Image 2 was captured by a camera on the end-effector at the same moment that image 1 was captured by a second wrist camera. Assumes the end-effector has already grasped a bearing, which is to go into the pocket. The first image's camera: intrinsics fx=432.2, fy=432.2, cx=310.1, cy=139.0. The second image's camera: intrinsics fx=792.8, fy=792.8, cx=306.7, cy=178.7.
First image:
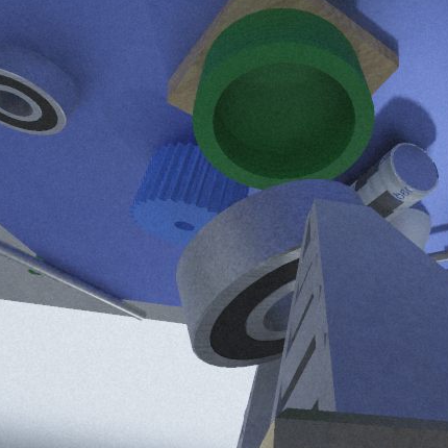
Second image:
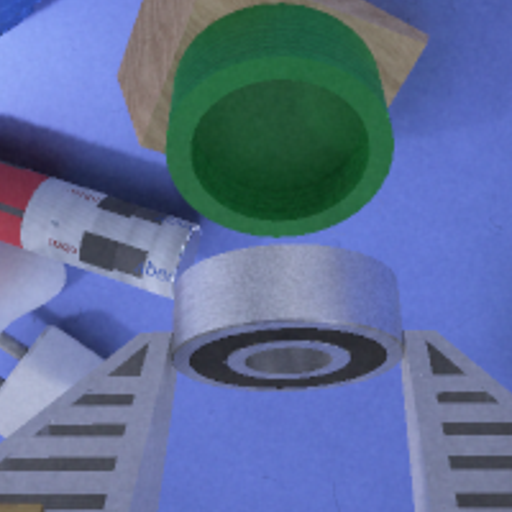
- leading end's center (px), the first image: (277, 251)
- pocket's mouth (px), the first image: (285, 126)
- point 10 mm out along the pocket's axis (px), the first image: (286, 154)
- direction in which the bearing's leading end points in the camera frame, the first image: [-0.41, -0.63, 0.66]
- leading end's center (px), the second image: (286, 291)
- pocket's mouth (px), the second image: (280, 155)
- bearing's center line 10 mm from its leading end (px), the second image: (288, 360)
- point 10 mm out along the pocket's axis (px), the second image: (282, 192)
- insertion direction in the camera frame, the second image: [-0.05, -0.64, 0.77]
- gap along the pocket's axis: 0.035 m
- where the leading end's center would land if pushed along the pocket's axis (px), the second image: (279, 144)
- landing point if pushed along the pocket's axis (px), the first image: (274, 125)
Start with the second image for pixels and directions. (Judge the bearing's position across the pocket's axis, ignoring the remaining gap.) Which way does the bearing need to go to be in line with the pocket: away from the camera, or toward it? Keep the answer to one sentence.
It needs to go away from the camera.
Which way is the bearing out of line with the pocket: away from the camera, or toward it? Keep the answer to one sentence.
It is out of line toward the camera.
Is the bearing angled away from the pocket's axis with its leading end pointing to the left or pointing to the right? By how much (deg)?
right, 1°
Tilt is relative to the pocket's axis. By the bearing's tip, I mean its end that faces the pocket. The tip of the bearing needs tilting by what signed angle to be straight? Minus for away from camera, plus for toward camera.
-20°
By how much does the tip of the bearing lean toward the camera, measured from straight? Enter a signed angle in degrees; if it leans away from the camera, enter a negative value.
20°
